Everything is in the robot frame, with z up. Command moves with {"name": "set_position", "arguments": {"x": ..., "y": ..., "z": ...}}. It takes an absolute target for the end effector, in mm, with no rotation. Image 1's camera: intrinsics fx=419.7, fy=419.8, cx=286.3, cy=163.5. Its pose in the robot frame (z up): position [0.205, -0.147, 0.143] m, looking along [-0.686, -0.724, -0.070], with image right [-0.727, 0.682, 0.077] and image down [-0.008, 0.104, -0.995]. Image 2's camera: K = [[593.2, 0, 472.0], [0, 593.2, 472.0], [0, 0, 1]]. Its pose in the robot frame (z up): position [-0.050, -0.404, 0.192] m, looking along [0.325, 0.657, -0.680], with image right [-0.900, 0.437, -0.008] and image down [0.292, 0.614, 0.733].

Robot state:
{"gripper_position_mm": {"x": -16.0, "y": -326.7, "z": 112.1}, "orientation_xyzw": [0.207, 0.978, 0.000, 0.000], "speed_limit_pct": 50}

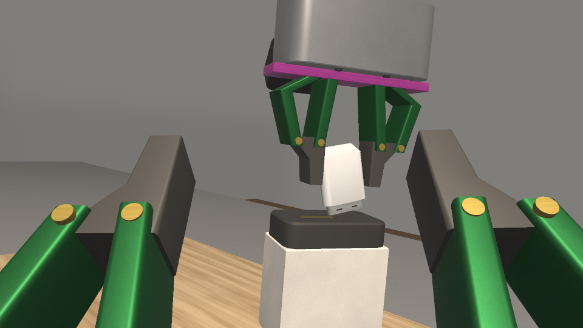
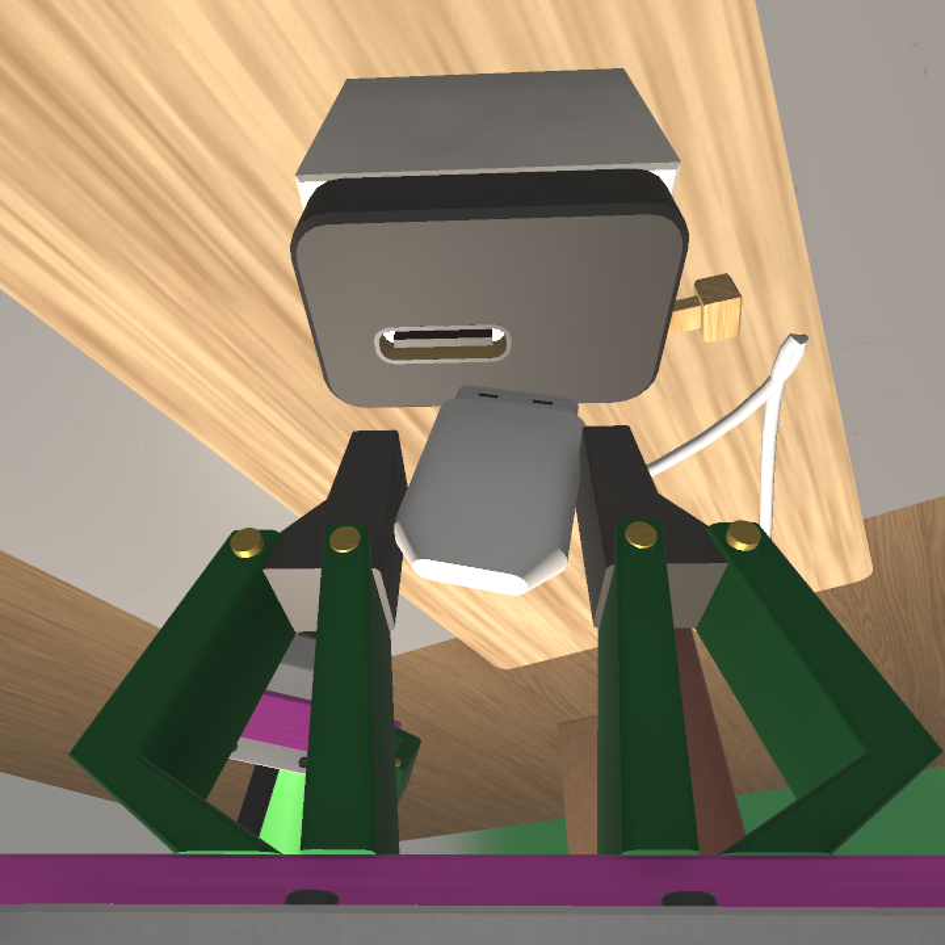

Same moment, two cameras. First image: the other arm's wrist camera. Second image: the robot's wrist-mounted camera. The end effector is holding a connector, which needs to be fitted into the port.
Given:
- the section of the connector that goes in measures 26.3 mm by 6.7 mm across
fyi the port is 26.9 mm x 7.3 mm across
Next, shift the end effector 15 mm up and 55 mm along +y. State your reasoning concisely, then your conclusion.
Now at {"x": -16.0, "y": -326.7, "z": 112.1}
Move by {"x": 0.0, "y": 55.0, "z": 15.0}
x: -16.0 + 0.0 = -16.0
y: -326.7 + 55.0 = -271.7
z: 112.1 + 15.0 = 127.1
=> {"name": "set_position", "arguments": {"x": -16.0, "y": -271.7, "z": 127.1}}

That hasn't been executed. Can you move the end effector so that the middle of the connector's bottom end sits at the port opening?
{"name": "set_position", "arguments": {"x": -6.0, "y": -342.7, "z": 105.5}}
